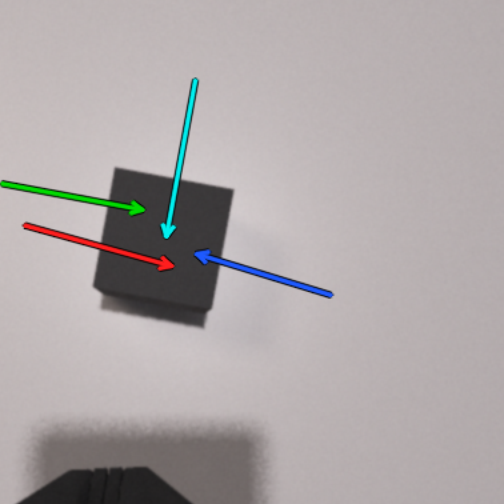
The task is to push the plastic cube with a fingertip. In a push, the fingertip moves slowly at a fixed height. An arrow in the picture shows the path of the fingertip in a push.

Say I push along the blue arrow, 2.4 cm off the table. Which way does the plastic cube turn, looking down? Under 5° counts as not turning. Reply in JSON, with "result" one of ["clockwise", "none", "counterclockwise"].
{"result": "none"}
